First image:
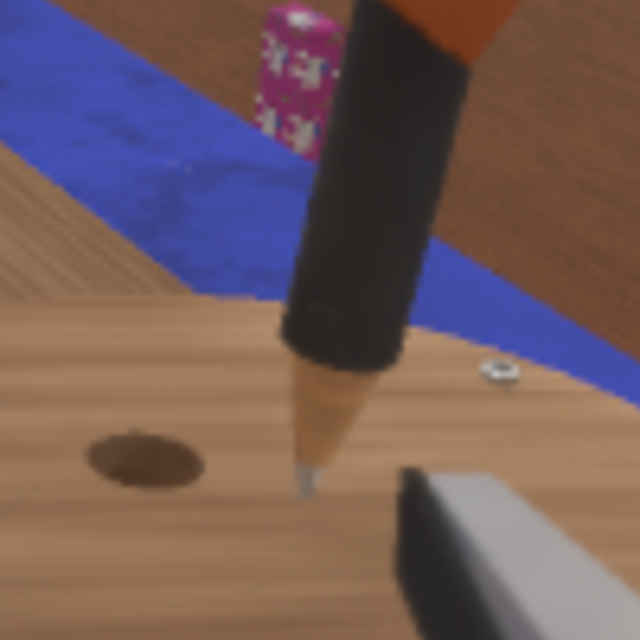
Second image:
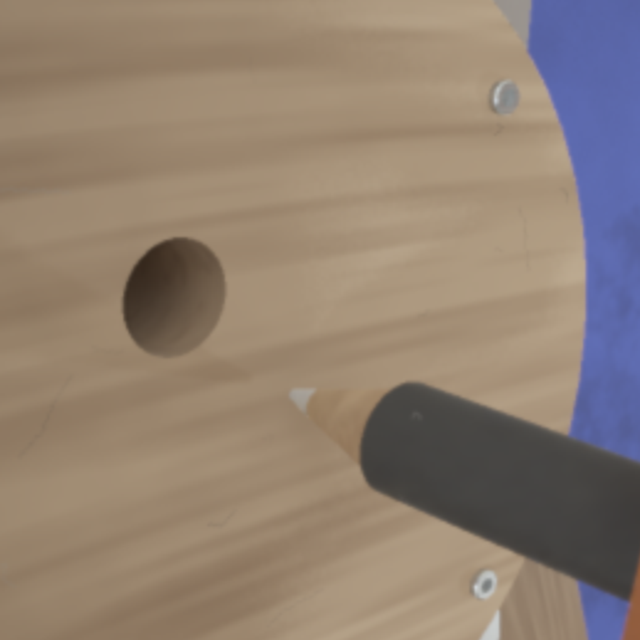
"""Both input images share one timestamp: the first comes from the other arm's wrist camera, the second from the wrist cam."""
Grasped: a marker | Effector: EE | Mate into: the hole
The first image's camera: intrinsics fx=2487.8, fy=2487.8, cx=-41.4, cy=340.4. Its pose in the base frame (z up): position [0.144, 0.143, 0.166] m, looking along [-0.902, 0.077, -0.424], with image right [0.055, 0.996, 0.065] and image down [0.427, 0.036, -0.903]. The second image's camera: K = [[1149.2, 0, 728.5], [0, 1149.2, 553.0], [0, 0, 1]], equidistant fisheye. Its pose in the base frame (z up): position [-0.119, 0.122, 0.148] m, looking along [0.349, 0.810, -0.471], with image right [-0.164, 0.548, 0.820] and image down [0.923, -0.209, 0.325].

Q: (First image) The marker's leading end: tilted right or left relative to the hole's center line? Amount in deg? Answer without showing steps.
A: left, 4.7 deg
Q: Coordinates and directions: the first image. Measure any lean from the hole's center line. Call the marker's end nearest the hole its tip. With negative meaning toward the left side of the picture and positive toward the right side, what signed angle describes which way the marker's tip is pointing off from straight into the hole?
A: -4.7°
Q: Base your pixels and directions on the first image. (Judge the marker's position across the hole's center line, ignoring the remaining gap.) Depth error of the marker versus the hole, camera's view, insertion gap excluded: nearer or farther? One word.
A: nearer
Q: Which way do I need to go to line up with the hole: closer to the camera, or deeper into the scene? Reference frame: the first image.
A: Deeper into the scene.
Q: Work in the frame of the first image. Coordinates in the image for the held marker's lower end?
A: (302, 497)
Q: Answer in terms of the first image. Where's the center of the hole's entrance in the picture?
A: (145, 460)
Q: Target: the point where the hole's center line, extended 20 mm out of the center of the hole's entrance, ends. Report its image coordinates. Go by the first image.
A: (163, 295)
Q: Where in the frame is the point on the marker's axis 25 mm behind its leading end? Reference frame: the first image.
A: (353, 285)
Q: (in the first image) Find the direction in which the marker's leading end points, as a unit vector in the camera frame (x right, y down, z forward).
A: [-0.14, 0.88, 0.44]
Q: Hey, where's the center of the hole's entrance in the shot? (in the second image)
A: (175, 297)
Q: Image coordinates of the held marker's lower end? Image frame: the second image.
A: (293, 394)
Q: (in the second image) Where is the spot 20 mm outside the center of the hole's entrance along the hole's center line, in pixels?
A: (277, 333)
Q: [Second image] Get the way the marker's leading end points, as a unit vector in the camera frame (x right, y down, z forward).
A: [-0.85, -0.34, 0.40]
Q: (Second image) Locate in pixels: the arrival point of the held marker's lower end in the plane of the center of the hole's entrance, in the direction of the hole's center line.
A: (280, 389)
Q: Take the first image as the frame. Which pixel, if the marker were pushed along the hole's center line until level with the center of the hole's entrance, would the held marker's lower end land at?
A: (299, 518)
